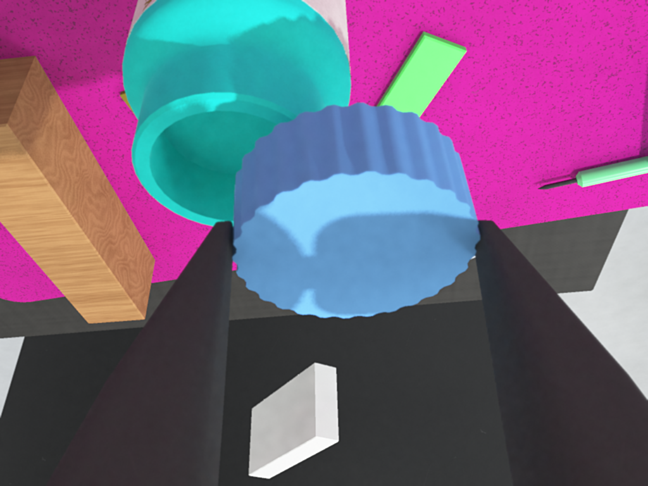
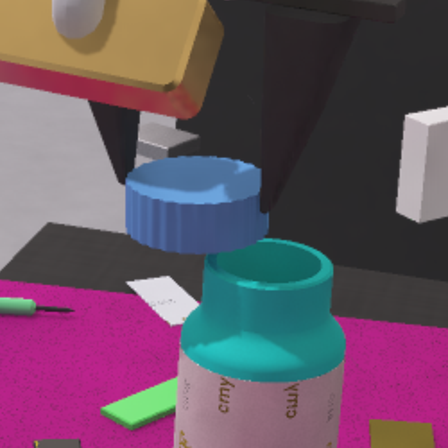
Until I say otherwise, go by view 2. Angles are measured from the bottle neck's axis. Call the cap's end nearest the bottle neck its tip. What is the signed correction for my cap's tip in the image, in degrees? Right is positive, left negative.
-3°
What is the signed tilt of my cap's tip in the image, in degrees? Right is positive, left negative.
3°
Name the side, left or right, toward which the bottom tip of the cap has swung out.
right
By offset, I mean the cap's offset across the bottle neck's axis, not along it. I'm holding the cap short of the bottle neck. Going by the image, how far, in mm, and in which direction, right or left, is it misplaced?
25 mm, left
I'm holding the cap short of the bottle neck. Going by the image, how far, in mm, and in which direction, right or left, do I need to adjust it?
25 mm, right
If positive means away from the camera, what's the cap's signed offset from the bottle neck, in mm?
+7 mm
